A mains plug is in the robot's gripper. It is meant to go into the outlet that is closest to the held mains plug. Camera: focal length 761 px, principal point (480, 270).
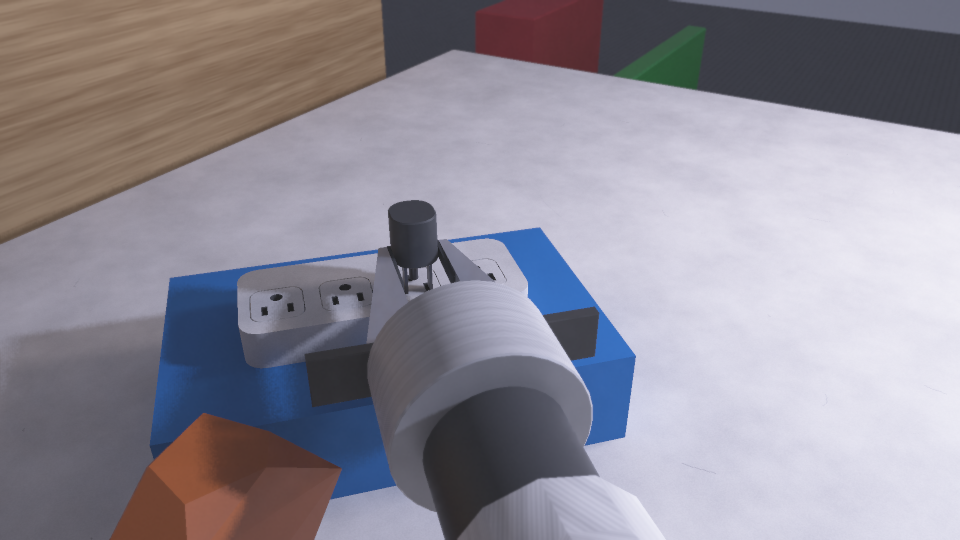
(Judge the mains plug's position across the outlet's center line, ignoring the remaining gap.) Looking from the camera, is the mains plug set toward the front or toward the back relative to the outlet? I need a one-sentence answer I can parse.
It is set toward the front.
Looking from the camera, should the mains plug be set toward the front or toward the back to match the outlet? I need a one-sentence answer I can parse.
It should be set toward the back.
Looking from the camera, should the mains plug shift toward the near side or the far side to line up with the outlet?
Far side
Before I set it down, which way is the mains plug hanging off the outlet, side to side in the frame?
Right
